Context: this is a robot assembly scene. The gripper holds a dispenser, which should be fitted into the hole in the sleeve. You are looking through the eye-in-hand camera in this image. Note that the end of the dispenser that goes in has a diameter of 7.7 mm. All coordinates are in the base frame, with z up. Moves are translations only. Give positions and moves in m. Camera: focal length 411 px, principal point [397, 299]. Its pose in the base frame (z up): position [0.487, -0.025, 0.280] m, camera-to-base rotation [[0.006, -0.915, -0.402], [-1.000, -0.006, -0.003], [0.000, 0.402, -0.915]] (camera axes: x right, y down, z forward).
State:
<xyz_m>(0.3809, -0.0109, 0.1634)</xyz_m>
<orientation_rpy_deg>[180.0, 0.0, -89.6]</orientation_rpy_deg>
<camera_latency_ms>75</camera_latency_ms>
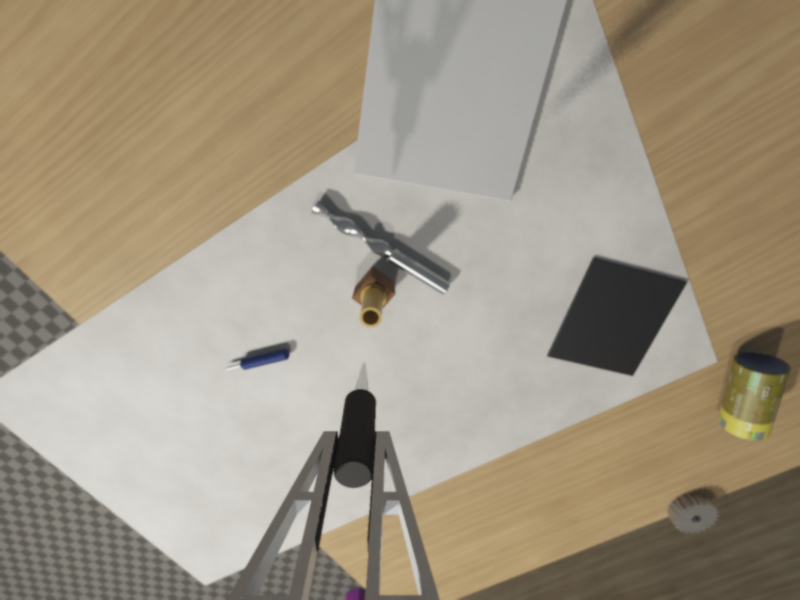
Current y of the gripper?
-0.0109 m
